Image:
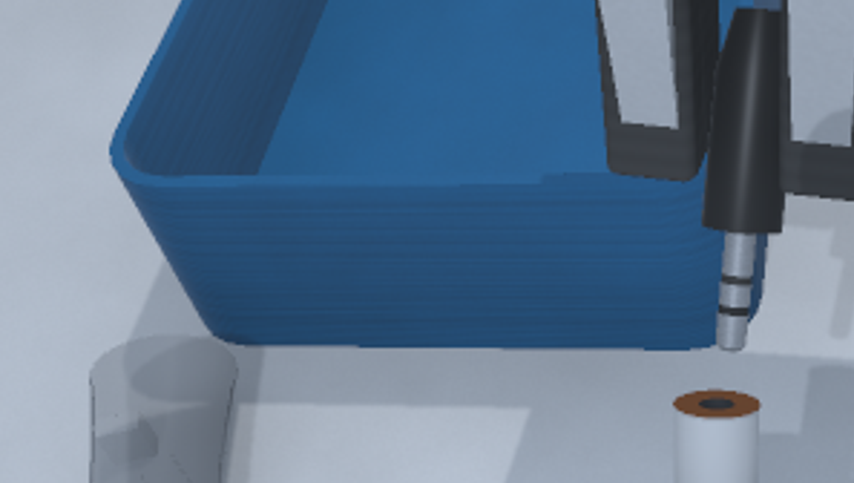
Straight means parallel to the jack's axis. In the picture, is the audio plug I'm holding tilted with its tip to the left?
Yes

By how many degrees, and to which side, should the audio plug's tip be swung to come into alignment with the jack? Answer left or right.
4.5 degrees, right

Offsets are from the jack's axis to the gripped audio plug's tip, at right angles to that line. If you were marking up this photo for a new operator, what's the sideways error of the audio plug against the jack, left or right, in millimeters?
Right, 1.3 mm

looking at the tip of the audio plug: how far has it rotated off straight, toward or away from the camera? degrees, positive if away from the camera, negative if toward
-4.1°

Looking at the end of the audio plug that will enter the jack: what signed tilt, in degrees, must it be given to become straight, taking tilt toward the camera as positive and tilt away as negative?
-4.1°

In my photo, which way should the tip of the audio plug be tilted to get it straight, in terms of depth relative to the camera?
Away from the camera

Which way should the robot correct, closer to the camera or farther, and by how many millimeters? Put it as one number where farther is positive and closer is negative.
-9.9 mm

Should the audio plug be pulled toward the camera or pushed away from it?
pulled

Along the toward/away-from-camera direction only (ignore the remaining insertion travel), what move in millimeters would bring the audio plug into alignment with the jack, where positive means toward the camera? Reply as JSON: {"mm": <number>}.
{"mm": 9.9}
